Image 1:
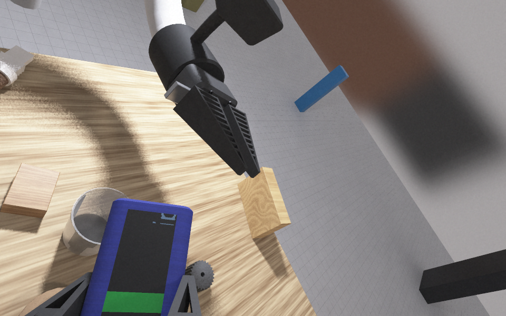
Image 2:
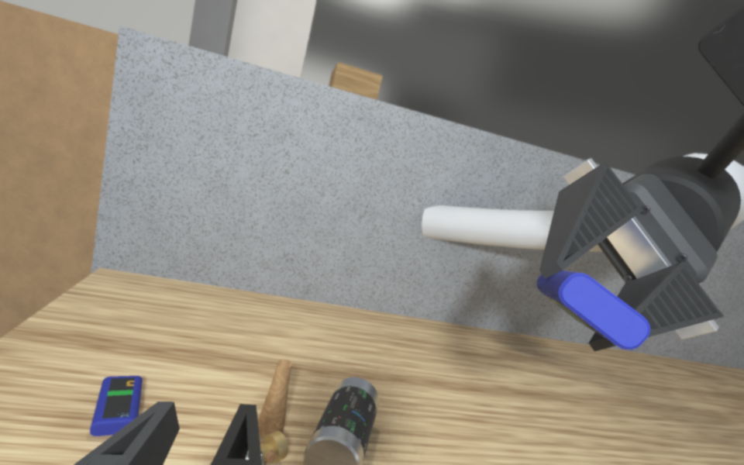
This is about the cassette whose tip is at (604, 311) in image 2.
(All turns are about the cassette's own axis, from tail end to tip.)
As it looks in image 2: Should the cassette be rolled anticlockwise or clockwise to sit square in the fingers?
Clockwise
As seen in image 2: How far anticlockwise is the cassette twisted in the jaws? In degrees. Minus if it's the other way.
19
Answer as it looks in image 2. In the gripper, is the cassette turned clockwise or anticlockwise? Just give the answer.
Anticlockwise
